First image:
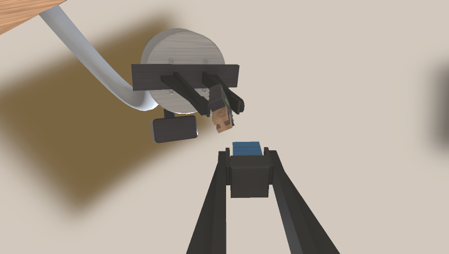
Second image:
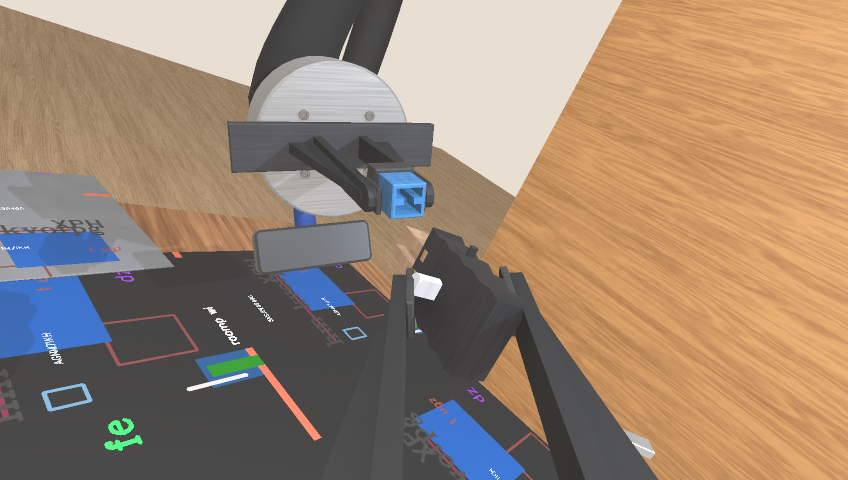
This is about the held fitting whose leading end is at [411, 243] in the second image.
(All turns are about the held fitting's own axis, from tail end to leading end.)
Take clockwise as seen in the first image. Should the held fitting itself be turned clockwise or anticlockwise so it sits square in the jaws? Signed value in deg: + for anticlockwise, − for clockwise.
-29
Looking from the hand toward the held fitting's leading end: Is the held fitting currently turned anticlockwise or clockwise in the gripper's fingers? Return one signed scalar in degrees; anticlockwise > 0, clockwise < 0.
-29
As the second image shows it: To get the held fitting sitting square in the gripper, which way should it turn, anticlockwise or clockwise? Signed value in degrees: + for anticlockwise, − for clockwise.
29
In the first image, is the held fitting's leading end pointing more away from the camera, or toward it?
toward
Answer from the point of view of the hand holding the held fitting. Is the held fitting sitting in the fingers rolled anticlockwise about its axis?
no
